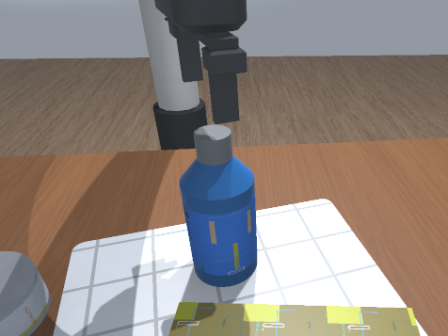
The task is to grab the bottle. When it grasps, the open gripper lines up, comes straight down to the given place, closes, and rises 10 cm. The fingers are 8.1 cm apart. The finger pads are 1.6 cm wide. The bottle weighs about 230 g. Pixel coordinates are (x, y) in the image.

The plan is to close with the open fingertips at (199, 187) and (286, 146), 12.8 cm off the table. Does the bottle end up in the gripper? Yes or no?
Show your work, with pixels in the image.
Way in: clear.
Between the pads: nothing. They close 1.8 cm to the side of it.
Answer: No
